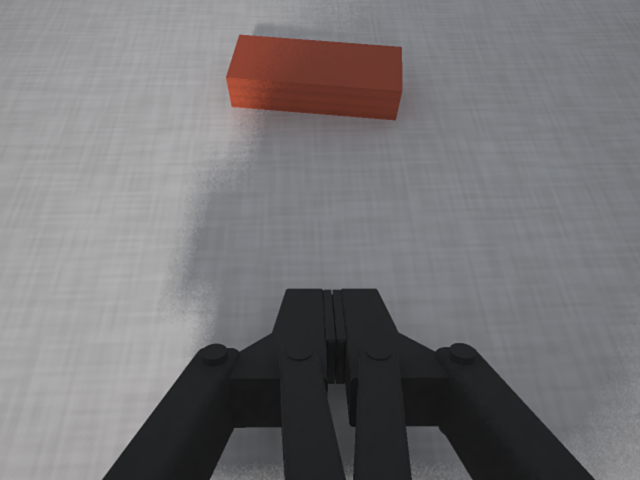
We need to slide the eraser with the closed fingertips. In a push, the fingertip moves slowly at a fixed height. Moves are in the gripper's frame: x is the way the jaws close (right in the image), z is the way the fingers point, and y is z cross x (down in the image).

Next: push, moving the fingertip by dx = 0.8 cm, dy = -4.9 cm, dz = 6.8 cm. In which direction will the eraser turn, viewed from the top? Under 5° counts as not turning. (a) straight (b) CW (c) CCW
c
